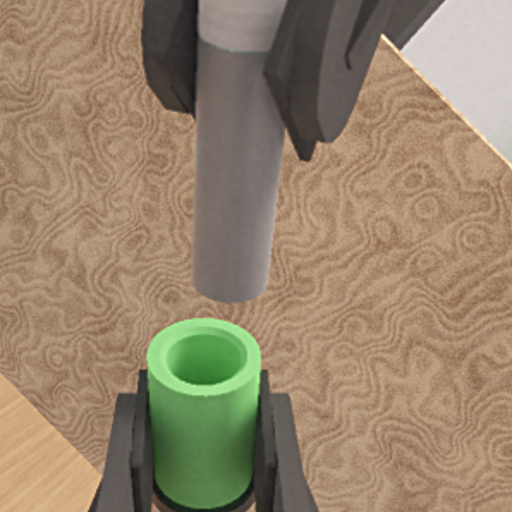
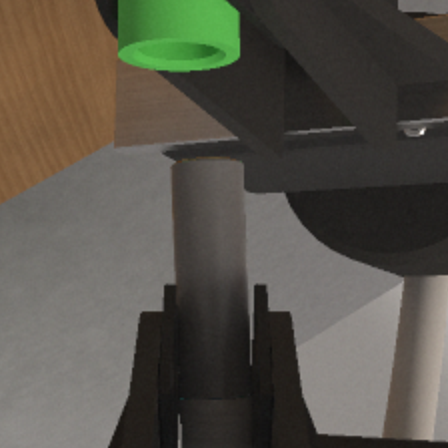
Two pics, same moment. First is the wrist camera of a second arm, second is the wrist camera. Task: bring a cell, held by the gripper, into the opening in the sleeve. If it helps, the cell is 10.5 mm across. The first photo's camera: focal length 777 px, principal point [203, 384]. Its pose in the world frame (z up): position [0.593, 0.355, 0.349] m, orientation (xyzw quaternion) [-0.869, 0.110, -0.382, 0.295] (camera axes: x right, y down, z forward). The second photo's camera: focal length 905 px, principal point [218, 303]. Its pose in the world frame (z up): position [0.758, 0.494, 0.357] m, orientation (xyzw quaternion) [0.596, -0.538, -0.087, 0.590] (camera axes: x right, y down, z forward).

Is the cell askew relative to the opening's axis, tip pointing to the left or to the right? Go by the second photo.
Left

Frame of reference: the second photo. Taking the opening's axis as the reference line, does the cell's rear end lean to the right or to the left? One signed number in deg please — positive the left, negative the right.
-2

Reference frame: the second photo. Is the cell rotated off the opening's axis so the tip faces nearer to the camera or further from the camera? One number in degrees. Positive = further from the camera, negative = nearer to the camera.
1

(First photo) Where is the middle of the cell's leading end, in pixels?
[229, 281]

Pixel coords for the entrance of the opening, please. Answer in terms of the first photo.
[203, 355]

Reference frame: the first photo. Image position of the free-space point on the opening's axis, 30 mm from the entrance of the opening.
[204, 178]

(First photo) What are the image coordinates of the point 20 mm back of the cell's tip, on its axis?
[239, 146]

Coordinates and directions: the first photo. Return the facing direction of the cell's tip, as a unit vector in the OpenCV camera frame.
[-0.03, 0.71, 0.71]

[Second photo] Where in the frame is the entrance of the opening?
[179, 55]

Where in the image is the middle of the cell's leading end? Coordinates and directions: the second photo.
[206, 163]

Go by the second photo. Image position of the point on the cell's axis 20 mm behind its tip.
[212, 302]

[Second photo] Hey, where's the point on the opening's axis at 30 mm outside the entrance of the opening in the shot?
[181, 265]

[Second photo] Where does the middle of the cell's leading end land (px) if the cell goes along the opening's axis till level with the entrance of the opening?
[205, 55]

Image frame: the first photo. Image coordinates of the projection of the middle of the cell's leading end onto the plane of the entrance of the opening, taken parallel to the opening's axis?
[226, 362]
